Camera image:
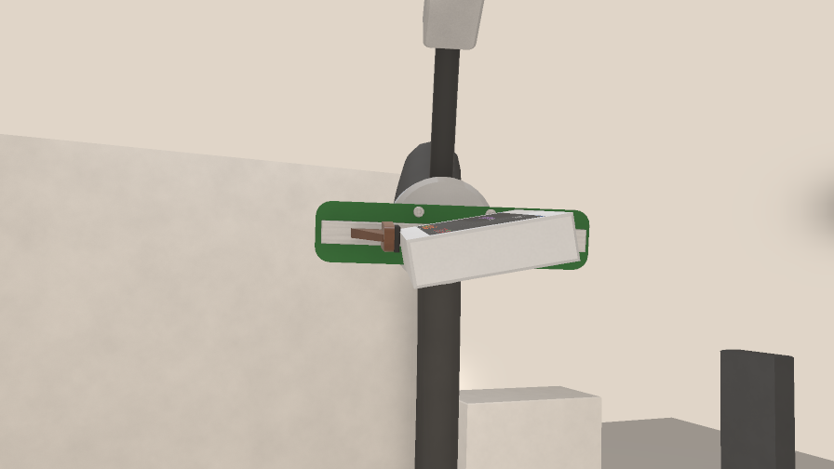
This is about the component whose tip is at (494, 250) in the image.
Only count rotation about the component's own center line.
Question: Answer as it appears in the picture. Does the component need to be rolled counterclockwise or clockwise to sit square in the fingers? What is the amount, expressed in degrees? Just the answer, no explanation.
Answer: Clockwise, 11°
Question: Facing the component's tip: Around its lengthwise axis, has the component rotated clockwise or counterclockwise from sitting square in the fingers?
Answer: Counterclockwise
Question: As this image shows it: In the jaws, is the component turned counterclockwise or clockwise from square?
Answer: Counterclockwise
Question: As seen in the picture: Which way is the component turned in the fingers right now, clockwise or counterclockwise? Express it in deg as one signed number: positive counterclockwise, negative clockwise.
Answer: +11
